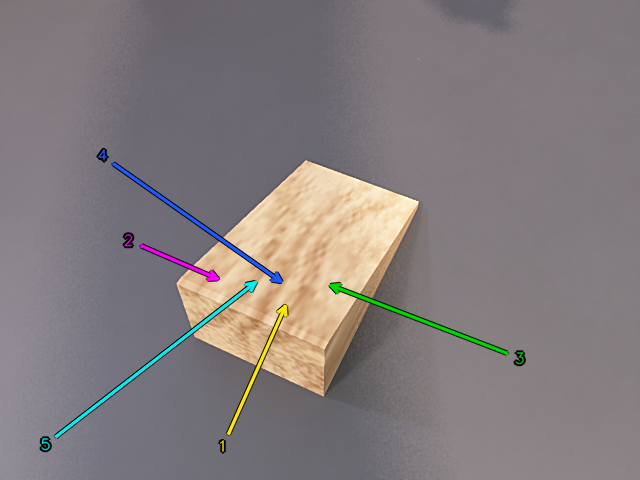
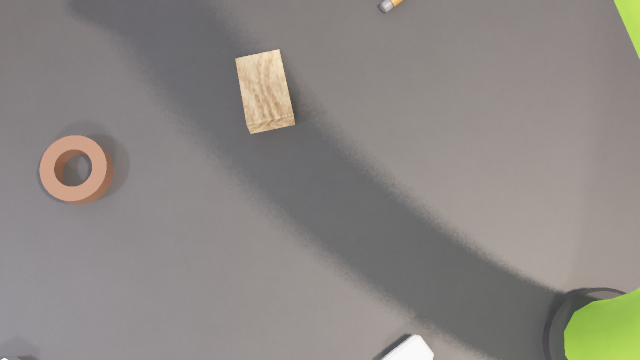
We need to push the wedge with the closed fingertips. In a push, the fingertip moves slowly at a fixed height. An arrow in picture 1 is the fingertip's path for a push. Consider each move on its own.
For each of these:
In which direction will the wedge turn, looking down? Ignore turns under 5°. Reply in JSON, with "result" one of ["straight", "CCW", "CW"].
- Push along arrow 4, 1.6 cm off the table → {"result": "CCW"}
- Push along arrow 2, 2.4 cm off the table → {"result": "CCW"}
